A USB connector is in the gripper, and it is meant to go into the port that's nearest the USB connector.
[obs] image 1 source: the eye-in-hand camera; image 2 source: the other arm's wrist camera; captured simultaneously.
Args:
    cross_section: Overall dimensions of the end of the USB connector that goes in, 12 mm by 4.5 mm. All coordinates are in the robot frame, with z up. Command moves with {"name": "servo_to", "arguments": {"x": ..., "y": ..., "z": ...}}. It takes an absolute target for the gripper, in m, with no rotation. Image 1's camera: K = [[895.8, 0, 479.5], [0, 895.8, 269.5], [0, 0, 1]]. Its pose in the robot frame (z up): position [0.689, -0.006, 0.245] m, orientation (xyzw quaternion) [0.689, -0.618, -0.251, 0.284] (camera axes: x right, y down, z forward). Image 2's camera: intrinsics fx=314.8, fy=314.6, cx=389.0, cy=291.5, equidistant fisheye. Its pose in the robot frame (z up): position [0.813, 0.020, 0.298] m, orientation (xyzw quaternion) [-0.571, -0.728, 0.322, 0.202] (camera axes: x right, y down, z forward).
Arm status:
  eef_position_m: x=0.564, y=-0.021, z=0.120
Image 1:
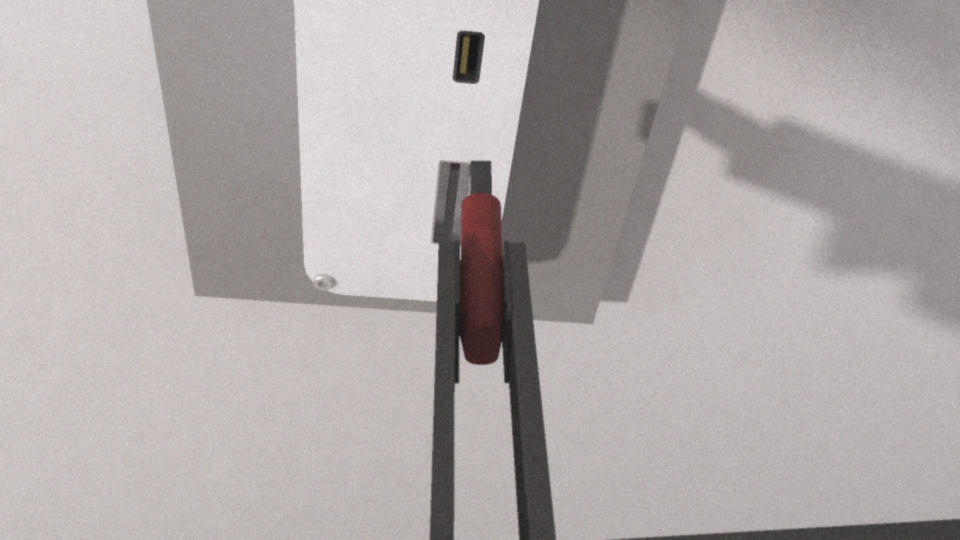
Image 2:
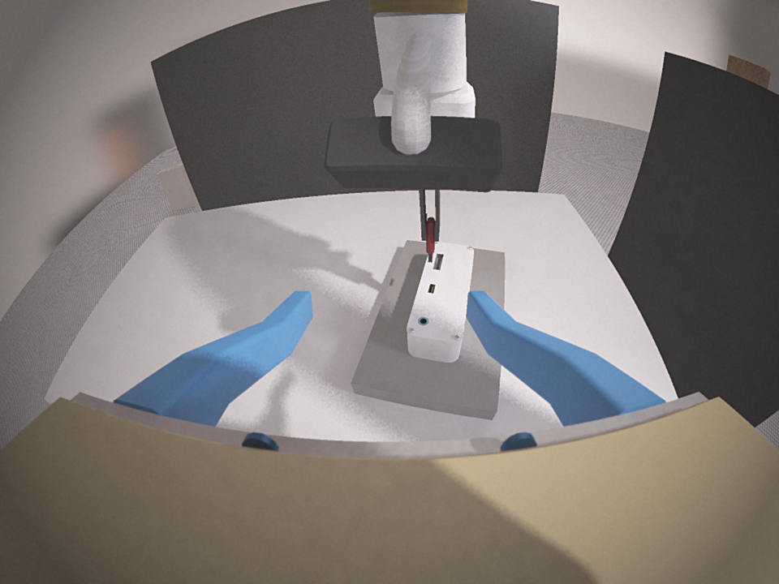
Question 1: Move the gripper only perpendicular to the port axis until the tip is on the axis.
{"name": "servo_to", "arguments": {"x": 0.576, "y": -0.017, "z": 0.120}}
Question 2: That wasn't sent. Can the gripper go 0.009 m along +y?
{"name": "servo_to", "arguments": {"x": 0.564, "y": -0.012, "z": 0.120}}
